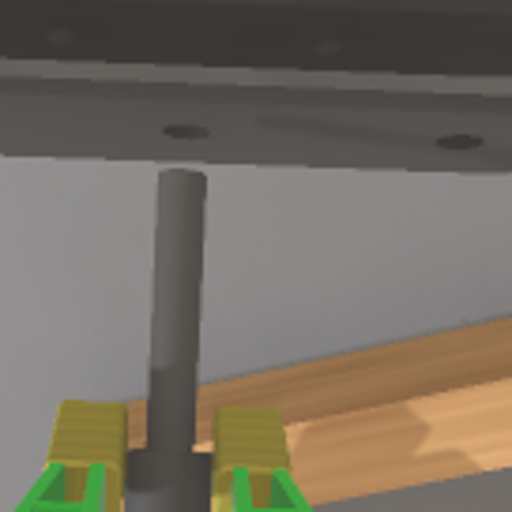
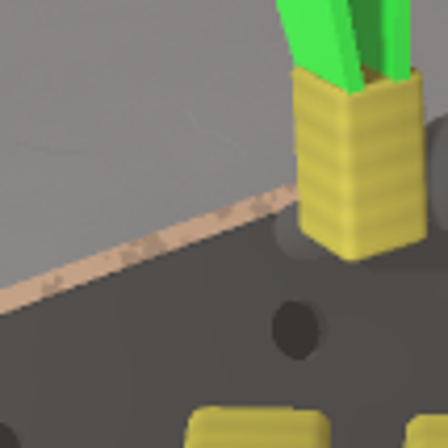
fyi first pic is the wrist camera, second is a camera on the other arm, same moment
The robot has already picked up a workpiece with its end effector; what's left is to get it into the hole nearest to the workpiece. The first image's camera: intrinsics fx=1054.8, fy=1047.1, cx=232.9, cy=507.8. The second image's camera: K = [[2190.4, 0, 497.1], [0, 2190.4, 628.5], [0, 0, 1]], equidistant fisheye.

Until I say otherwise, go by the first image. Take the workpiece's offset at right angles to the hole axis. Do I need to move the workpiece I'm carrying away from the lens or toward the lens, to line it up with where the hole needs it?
I need to move it away from the lens.
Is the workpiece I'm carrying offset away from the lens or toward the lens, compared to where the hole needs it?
It's offset toward the lens.
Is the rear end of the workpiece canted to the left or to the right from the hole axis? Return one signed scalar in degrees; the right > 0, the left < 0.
-1
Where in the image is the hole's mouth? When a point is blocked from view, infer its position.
[186, 132]
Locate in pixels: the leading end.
[182, 175]
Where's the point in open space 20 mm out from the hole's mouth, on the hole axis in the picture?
[181, 288]
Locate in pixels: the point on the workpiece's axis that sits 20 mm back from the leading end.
[174, 342]
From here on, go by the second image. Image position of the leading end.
[301, 230]
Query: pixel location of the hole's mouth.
[300, 329]
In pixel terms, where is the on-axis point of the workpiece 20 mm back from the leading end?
[391, 198]
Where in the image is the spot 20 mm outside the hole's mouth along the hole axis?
[389, 308]
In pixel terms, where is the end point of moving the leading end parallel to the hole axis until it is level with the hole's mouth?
[269, 241]
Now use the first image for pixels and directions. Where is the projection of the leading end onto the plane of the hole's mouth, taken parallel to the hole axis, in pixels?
[184, 108]
